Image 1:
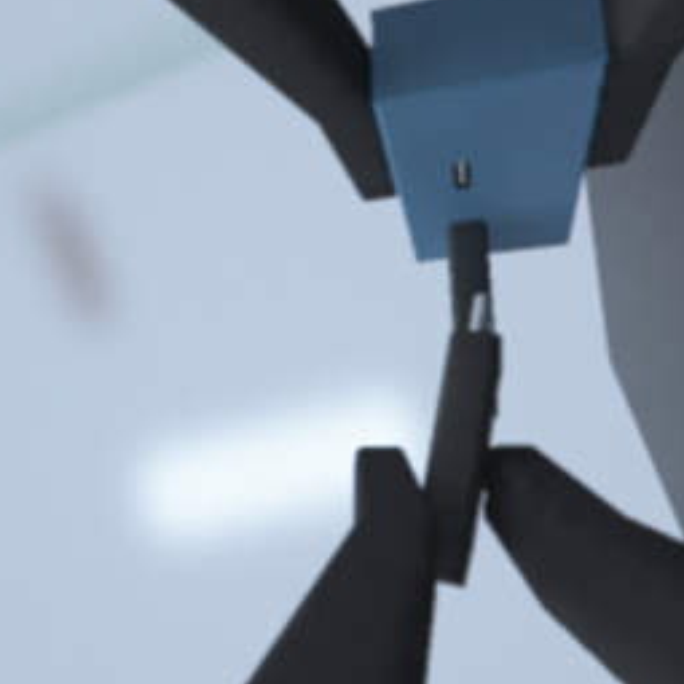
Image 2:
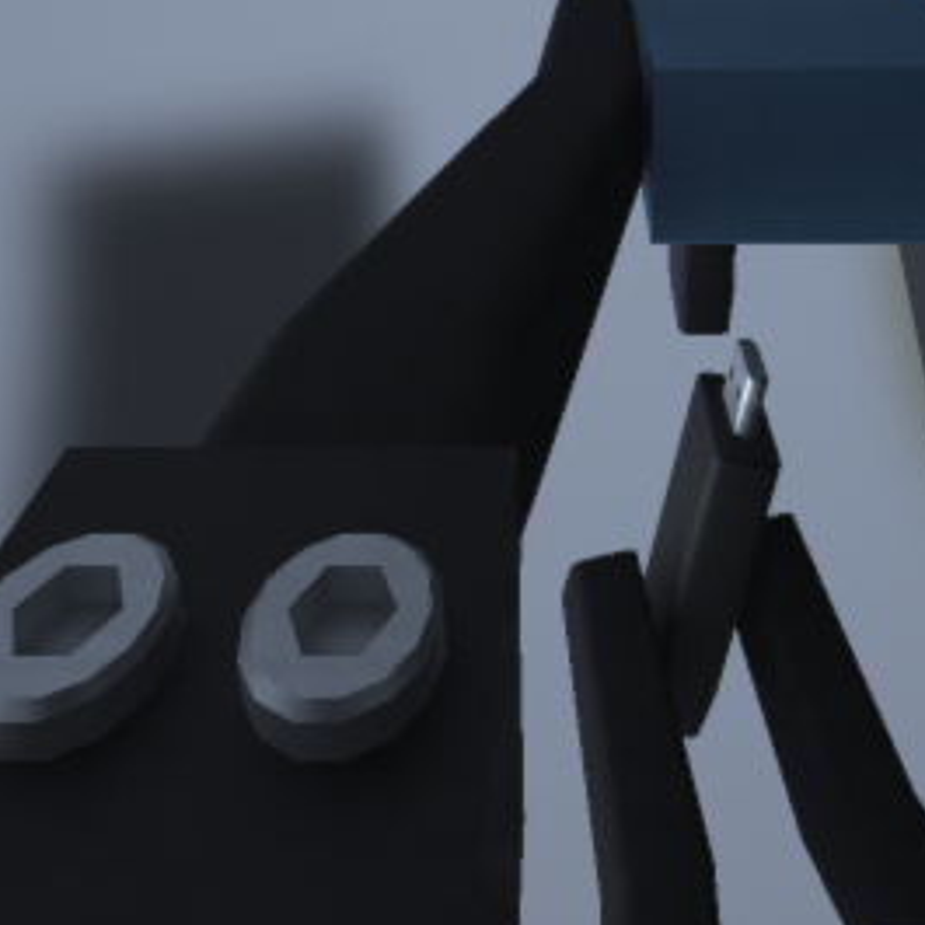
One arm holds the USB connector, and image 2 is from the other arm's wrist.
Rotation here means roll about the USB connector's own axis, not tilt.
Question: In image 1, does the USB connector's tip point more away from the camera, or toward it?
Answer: away
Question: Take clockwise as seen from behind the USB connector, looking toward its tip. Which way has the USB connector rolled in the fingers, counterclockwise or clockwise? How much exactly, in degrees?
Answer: 15° counterclockwise
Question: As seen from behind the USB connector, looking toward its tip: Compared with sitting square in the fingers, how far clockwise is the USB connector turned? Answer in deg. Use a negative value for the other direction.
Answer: -15
